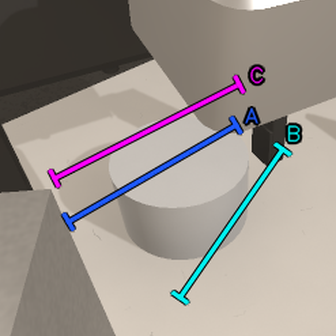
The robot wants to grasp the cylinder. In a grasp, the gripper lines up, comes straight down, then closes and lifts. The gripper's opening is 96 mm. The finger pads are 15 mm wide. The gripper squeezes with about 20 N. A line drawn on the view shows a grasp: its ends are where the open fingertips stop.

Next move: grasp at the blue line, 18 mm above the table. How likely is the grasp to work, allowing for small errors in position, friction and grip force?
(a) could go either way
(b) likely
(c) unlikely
b
